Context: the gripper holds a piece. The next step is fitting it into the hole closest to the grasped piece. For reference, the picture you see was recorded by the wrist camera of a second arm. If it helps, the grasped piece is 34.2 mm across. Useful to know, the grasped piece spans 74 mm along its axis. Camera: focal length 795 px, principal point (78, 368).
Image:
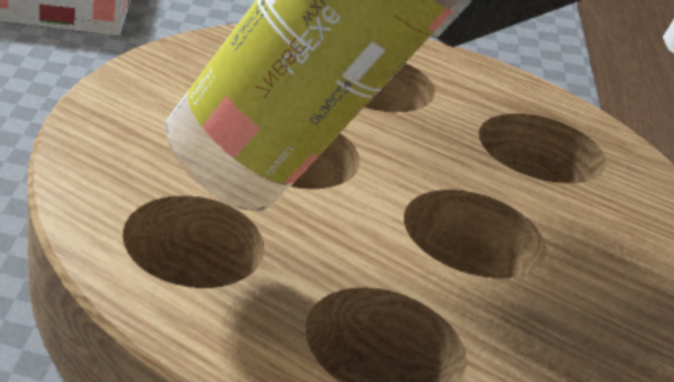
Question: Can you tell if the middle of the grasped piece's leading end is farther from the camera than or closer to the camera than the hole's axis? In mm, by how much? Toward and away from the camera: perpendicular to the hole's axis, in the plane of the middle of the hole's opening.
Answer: 6 mm closer
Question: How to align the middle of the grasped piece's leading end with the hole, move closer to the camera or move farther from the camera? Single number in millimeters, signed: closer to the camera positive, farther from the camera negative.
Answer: -6
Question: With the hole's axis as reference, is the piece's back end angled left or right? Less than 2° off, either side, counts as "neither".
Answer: right
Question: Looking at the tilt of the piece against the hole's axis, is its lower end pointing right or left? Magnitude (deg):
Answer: 27.2° left
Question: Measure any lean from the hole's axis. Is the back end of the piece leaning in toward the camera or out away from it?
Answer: away
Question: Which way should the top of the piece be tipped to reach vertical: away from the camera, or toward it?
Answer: toward
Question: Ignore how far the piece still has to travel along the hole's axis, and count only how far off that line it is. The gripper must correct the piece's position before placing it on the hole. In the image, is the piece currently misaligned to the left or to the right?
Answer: To the right
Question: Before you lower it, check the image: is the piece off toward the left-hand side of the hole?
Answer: No
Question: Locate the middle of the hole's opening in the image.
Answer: (193, 239)
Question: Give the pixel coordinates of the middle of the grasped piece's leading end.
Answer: (216, 167)
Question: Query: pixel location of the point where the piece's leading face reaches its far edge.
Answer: (217, 140)
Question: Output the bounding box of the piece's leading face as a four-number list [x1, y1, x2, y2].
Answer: [167, 125, 262, 210]
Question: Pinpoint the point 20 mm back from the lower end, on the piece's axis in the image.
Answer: (268, 104)
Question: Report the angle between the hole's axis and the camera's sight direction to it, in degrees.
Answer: 50.8
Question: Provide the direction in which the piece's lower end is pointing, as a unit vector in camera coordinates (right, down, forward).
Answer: [-0.51, 0.59, 0.63]
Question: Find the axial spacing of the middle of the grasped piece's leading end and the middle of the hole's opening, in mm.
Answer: 29
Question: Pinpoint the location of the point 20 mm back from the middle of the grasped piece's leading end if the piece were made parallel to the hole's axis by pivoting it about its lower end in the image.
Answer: (230, 95)
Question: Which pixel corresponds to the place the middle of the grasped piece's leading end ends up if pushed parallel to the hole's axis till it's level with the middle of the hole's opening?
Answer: (198, 253)
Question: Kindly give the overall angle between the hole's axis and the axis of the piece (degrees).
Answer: 28.6
